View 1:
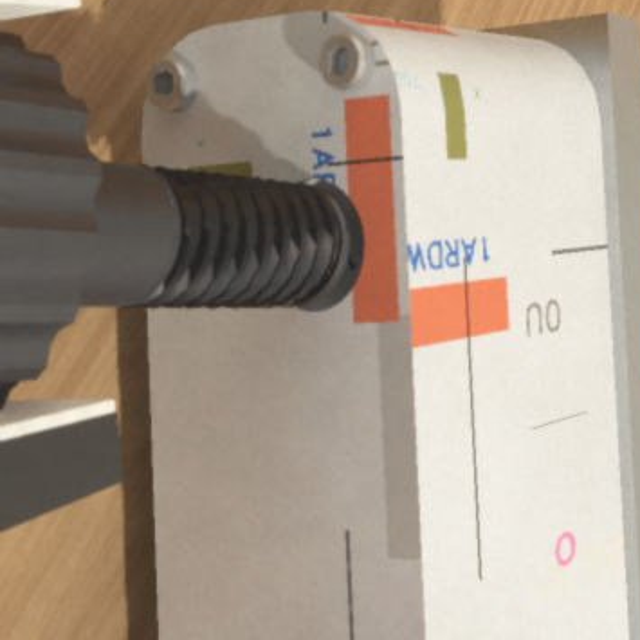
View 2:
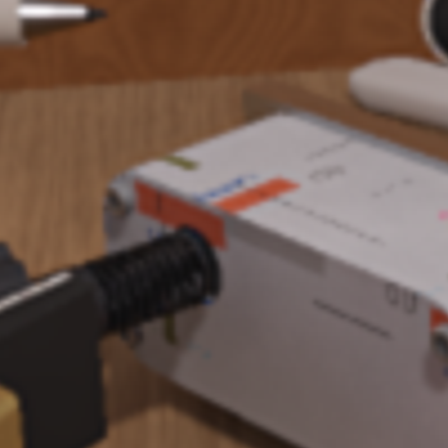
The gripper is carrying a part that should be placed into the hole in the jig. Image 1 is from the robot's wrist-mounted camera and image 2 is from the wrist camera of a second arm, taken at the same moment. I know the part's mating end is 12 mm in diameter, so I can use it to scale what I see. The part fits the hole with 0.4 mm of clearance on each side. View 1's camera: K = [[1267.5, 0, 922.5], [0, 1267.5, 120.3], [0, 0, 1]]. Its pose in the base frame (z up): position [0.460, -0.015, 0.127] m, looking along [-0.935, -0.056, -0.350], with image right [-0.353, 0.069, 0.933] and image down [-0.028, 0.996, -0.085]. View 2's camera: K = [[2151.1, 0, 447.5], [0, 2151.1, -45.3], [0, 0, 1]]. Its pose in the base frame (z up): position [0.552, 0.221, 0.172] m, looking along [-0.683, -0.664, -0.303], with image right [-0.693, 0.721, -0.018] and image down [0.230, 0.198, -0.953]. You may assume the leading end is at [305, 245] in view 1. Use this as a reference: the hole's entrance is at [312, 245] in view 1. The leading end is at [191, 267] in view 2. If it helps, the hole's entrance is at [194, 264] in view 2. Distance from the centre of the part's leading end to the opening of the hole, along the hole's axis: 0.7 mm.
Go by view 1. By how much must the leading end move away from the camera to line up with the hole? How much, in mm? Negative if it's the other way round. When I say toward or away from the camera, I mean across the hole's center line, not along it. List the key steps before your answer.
View 1: leading end at [305, 245], hole at [312, 245]
View 2: leading end at [191, 267], hole at [194, 264]
Let g be the gap along the axis, d the offset away from view 1's camera, and s the offset downward in view 1
s ≈ 0.0 mm
In view 1 it looks 0.6 mm out along the axis: 0.72 g + 0.69 d = 0.6
In view 2 it looks 0.1 mm across the axis (down is positive): 0.86 d + 0.51 s = 0.1
Solving: g = 0.7 mm, d = 0.1 mm
Answer: -0.1
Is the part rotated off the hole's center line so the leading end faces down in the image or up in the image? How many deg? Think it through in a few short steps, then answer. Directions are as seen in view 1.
Leading end at [305, 245]
20 mm back along its center line: [106, 234]
If it were straight, that would be at [104, 261]
The difference has a component of 26.9 px up in the image
At about 12.47 px/mm, that's 26.9 / 12.47 = 2.2 mm
Its rear end leans asin(2.2 / 20) = 6° that way, so its leading end points down in the image
Answer: down, 6°
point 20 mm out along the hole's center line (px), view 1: [113, 260]
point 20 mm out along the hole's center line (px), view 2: [88, 309]
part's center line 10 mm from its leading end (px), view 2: [134, 286]
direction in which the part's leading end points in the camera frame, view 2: [0.77, -0.20, 0.61]
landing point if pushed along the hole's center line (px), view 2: [194, 265]
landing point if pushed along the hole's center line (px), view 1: [311, 245]
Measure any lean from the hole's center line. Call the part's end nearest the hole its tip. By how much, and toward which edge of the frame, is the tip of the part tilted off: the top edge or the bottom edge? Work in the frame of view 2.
4° toward the bottom edge
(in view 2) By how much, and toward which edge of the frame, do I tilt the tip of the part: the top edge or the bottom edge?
4° toward the top edge
